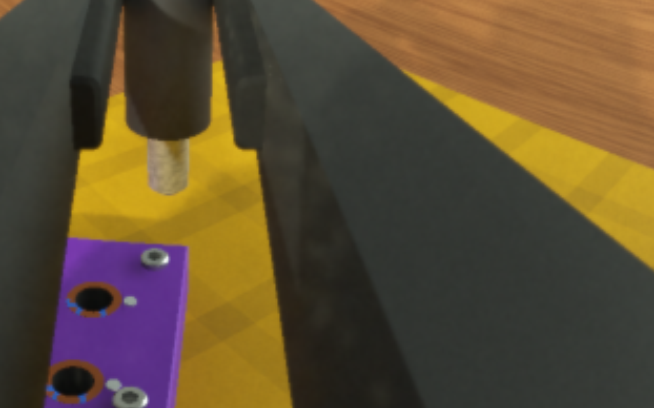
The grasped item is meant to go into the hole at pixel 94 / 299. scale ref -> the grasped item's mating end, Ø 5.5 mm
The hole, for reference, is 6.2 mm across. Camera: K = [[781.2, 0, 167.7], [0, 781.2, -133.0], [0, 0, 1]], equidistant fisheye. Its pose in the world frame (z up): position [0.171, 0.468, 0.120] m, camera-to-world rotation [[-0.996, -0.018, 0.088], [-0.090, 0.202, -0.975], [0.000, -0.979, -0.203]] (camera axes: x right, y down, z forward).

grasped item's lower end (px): x=168, y=187
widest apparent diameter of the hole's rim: 38 px
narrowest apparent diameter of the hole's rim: 25 px
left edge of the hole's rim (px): x=74, y=299
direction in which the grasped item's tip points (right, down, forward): [0.00, 0.98, 0.20]
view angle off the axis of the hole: 47°
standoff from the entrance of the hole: 29 mm
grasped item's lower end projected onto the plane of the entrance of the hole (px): x=168, y=332

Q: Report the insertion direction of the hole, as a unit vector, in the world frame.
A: [0.00, 0.00, -1.00]

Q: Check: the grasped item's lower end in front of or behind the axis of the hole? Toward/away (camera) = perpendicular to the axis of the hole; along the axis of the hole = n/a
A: in front

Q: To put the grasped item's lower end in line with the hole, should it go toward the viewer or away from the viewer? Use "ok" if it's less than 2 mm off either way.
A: away

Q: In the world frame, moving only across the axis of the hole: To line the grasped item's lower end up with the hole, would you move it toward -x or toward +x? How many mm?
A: +x, 13 mm

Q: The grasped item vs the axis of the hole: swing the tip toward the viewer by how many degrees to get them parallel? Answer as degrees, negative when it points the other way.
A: 0

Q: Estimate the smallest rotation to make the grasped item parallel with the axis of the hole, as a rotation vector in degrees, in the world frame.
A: [0, 0, 0]

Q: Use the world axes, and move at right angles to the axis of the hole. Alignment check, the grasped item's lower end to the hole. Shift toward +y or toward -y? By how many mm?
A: -y, 6 mm
